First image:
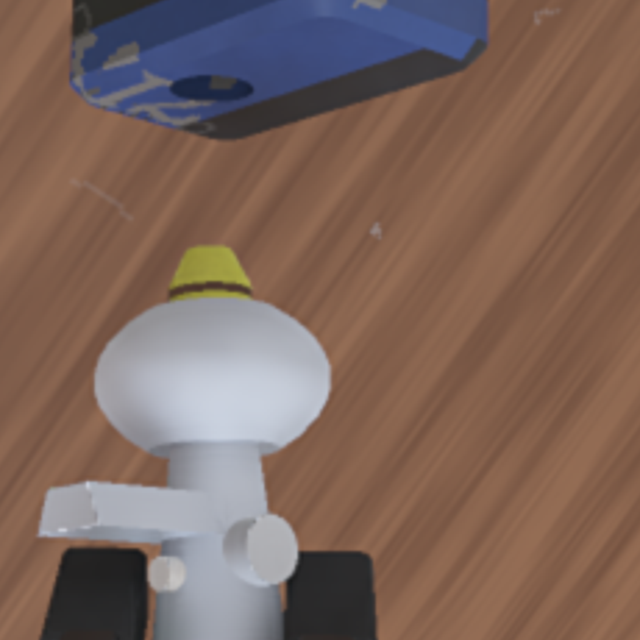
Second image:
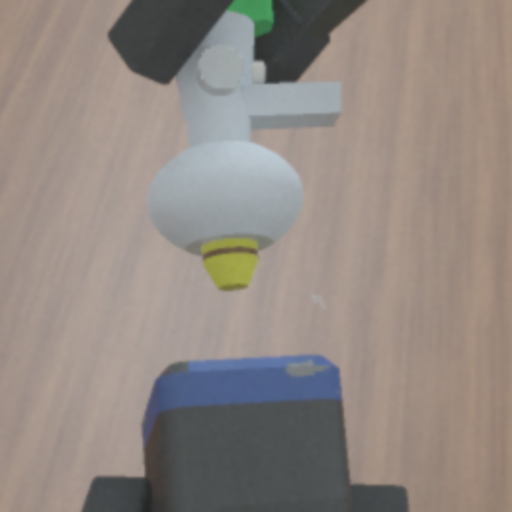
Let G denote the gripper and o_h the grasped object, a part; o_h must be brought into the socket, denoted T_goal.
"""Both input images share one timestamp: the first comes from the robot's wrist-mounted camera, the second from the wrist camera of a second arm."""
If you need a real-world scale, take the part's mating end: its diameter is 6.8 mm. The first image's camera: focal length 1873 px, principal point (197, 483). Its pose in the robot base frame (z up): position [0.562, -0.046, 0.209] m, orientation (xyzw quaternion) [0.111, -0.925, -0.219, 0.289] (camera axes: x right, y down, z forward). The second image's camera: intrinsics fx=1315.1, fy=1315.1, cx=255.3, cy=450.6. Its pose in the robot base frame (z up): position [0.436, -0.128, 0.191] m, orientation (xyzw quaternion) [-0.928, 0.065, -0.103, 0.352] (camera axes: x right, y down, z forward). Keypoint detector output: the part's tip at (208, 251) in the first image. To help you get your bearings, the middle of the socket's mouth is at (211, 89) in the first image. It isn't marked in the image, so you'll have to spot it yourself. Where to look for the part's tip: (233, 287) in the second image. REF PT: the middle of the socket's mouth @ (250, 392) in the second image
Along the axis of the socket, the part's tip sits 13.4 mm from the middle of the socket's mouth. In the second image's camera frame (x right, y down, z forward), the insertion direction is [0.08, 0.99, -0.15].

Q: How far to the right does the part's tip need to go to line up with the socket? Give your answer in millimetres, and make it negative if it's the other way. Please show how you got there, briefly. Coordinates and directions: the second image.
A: Tip at (233, 287), socket at (250, 392)
Gap along the axis ≈ 13.4 mm
Pushed straight in, it lands at (242, 394)
Its miss has a component of 8.8 px to the left
Scale that way ≈ 8.29 px/mm
Offset = 8.8 / 8.29 = 1.1 mm
Answer: 1.1

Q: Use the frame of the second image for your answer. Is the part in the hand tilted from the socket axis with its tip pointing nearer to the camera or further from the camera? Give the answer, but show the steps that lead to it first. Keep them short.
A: Tip at (233, 287)
30 mm back along its center line: (212, 51)
If it were straight, that would be at (213, 56)
The difference has a component of 6.1 px nearer to the camera
At about 3.58 px/mm, that's 6.1 / 3.58 = 1.7 mm
Its tail end leans asin(1.7 / 30) = 3° that way, so its tip points further from the camera
Answer: Further

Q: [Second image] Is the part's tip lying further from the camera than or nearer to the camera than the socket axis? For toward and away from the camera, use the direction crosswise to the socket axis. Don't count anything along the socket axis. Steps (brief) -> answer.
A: The second image: tip at (233, 287), socket at (250, 392)
The first image: tip at (208, 251), socket at (211, 89)
Let g be the gap along the axis, d the offset away from the second image's camera, and s the offset to the right in the second image
s ≈ -1.1 mm
In the second image it looks 13.0 mm out along the axis: 0.98 g - 0.19 d = 13.0
In the first image it looks 0.1 mm across the axis (right is positive): -0.76 d - 0.65 s = 0.1
Solving: g = 13.4 mm, d = 0.8 mm
Answer: Further
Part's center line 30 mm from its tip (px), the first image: (218, 614)
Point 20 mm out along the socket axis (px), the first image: (206, 326)
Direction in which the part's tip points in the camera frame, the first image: [-0.03, -0.99, 0.14]
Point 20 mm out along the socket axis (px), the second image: (237, 232)
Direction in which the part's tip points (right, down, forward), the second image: [0.09, 0.99, -0.09]
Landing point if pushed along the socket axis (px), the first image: (212, 94)

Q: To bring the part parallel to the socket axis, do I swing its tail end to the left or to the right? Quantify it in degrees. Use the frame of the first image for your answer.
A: Left, 3°

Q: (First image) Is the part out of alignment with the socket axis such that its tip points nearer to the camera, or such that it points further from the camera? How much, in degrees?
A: Further, 2°

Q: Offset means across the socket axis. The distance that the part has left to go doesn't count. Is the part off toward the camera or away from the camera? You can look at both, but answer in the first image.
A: away from the camera

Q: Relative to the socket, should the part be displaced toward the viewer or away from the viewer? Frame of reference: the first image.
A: Toward the viewer
